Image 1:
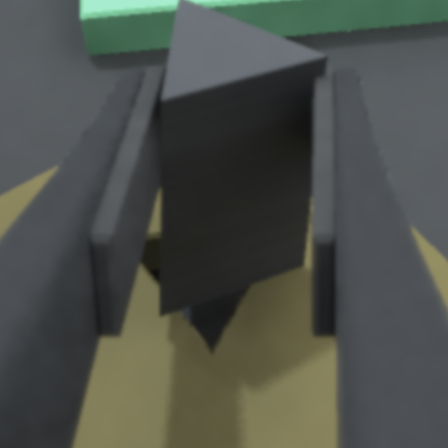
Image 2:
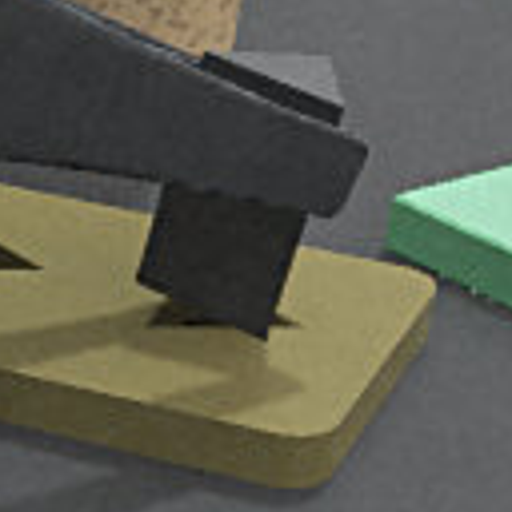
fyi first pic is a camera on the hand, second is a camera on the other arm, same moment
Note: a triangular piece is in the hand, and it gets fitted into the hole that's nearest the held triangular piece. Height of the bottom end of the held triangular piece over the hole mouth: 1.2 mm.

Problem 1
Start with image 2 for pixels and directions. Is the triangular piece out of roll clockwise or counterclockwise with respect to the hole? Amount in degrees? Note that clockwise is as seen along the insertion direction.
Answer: clockwise, 38 degrees
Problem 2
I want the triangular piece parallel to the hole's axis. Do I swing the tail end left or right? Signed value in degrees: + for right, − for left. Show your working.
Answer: Leading end at (218, 301)
30 mm back along its center line: (285, 90)
If it were straight, that would be at (244, 84)
The difference has a component of 42.2 px right
At about 7.97 px/mm, that's 42.2 / 7.97 = 5.3 mm
Its tail end leans asin(5.3 / 30) = 10° that way, so its leading end points left
=> -10
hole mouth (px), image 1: (205, 267)
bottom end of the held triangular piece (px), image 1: (213, 260)
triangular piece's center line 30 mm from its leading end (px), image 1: (222, 68)
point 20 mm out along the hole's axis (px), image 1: (193, 164)
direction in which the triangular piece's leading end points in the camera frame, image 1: [-0.09, 0.79, 0.60]
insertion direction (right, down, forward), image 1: [0.00, 0.69, 0.72]
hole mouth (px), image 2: (211, 306)
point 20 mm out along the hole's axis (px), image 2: (228, 165)
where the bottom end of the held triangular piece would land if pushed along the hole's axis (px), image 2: (217, 309)
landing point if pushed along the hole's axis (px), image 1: (213, 266)
